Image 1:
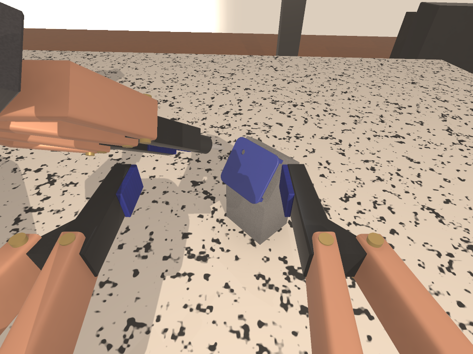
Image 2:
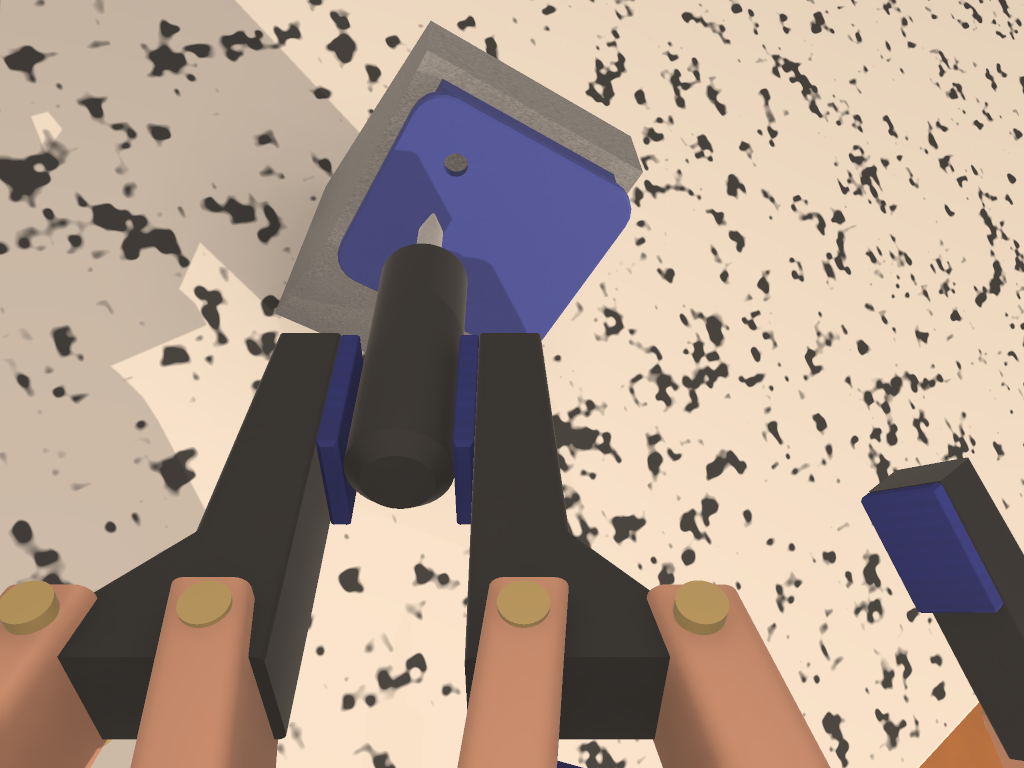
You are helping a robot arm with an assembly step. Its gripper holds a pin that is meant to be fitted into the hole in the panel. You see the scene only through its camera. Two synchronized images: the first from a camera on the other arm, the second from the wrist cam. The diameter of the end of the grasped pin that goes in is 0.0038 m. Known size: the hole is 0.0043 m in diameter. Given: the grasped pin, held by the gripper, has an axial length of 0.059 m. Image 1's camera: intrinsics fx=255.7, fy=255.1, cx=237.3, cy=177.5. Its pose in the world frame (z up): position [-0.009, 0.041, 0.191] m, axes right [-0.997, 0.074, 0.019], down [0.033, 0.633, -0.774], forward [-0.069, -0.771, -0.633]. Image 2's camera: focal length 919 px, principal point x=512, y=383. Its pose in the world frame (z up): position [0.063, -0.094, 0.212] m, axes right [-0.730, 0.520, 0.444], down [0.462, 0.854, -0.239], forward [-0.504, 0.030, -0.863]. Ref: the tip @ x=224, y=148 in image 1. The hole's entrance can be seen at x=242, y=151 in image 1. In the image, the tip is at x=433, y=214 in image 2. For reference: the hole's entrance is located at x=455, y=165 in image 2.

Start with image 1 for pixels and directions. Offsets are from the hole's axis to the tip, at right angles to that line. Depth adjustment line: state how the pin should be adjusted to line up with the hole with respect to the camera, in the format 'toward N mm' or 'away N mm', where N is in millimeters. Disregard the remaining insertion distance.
toward 3 mm
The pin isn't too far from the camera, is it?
Yes, it is.
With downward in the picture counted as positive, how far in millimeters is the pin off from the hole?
+1 mm
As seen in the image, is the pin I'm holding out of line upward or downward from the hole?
downward
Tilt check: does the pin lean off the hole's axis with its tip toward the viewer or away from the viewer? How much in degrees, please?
toward, 1.4°
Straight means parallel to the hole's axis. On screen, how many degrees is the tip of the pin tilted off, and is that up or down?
2.4°, up
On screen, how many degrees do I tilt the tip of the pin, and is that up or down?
2.4°, down
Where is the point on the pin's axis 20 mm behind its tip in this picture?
x=204, y=144
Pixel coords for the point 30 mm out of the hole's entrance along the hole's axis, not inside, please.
x=217, y=145
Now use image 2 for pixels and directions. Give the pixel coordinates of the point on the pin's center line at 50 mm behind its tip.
x=404, y=429
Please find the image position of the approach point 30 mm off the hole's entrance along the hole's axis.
x=453, y=251
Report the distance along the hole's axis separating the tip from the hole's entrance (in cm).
1.8 cm
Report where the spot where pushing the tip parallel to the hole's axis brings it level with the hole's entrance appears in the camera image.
x=436, y=166
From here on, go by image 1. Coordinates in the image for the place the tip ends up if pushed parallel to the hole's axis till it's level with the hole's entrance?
x=239, y=152
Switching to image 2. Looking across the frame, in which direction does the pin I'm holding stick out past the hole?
To the left.
